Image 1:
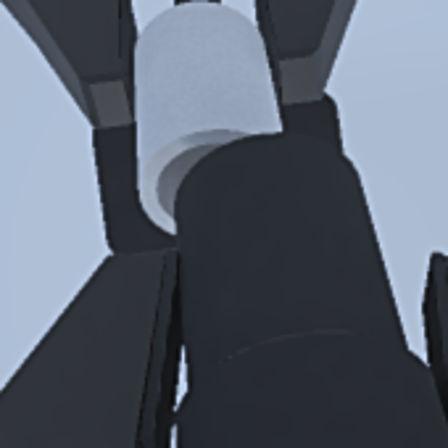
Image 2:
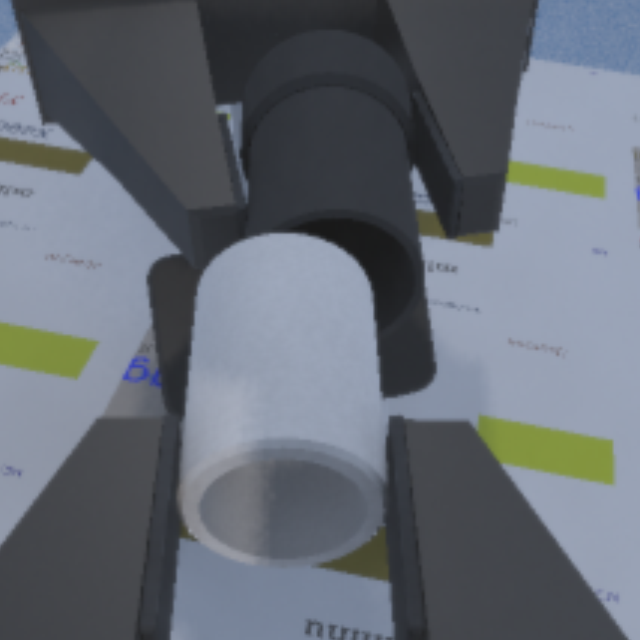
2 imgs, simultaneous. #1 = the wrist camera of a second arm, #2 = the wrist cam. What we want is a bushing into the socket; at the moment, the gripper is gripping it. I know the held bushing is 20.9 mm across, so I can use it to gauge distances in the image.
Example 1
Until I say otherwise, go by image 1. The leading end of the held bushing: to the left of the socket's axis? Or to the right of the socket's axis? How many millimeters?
6.5 mm left

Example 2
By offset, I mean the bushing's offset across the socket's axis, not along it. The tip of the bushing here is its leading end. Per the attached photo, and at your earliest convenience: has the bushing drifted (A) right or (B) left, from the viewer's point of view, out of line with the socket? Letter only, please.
B

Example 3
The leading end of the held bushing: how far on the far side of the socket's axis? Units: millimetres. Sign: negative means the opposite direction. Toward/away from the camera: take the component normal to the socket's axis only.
+5.3

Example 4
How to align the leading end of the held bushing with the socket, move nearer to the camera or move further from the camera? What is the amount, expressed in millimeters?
5.3 mm nearer

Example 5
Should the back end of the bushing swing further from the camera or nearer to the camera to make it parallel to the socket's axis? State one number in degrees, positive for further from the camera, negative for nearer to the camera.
0

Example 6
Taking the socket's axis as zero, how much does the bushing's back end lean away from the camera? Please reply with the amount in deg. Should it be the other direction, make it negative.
0
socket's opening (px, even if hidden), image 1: [269, 206]
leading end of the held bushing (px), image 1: [216, 189]
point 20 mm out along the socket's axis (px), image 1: [251, 106]
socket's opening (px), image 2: [334, 284]
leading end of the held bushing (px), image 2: [284, 304]
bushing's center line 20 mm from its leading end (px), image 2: [283, 431]
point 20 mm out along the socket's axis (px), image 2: [339, 396]
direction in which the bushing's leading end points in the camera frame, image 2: [-0.01, -0.75, 0.67]
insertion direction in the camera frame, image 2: [-0.01, -0.75, 0.67]
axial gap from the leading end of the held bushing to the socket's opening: 10.0 mm
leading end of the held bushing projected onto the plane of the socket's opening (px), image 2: [285, 251]
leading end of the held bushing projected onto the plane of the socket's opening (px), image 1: [223, 242]
